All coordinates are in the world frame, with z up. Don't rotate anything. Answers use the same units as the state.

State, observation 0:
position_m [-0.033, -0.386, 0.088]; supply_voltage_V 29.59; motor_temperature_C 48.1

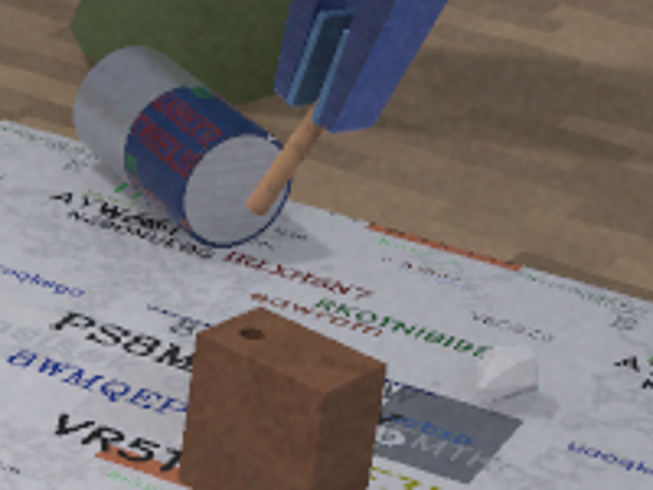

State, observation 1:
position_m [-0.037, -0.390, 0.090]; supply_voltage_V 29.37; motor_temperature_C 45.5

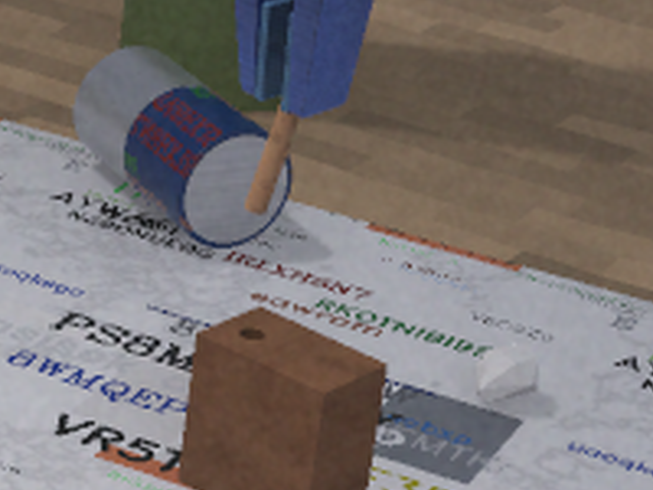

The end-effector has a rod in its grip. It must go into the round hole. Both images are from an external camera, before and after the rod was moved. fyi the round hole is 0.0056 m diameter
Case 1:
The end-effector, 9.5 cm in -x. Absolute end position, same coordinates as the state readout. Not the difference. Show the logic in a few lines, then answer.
Now at [-0.037, -0.390, 0.090]
Move by [-0.095, 0.000, 0.000]
x: -0.037 - 0.095 = -0.132
y: -0.390 + 0.000 = -0.390
z: 0.090 + 0.000 = 0.090
Answer: [-0.132, -0.390, 0.090]
